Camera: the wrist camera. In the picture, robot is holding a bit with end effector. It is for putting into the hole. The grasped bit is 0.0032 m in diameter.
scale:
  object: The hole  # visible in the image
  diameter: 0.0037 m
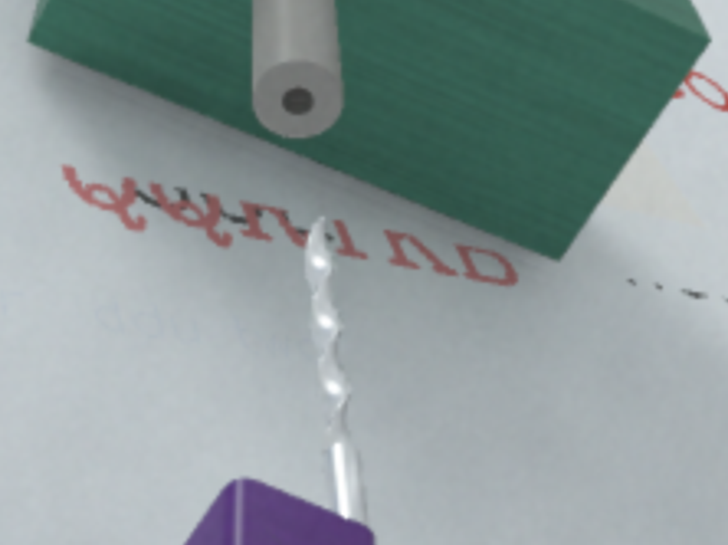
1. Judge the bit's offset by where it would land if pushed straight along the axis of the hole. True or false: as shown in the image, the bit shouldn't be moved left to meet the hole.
False

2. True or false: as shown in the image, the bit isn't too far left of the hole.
True

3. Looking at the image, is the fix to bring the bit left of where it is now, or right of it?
The fix is to bring it left.

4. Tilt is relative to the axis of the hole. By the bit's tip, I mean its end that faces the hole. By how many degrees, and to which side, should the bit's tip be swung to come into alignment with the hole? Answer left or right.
2 degrees, right

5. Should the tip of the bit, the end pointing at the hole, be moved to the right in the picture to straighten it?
Yes

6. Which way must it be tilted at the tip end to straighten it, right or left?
right

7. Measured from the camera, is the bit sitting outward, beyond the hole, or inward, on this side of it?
Inward

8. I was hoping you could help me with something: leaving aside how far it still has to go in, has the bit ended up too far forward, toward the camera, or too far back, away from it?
forward

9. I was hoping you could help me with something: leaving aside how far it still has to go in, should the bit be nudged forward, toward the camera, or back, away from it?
back

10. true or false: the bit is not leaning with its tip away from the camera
true
